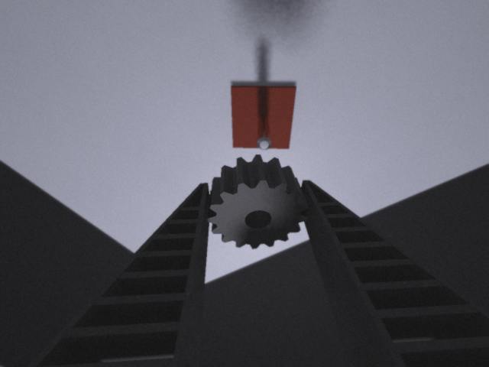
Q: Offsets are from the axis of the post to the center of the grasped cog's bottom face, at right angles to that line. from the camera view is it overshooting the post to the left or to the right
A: to the left

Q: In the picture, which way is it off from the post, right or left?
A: left

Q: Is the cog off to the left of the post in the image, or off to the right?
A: It's off to the left.

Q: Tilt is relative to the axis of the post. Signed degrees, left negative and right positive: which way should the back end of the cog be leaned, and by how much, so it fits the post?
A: -6.5°

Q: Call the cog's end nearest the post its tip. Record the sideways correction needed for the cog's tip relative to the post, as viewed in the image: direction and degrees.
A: Right, 6.5°

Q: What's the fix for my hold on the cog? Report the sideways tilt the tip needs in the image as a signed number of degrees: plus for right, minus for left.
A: 6.5°

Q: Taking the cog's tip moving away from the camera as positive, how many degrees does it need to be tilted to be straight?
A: 6.7°

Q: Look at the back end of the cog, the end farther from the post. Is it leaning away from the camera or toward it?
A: Away

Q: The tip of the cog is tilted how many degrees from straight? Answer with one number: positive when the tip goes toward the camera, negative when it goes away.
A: +6.7°
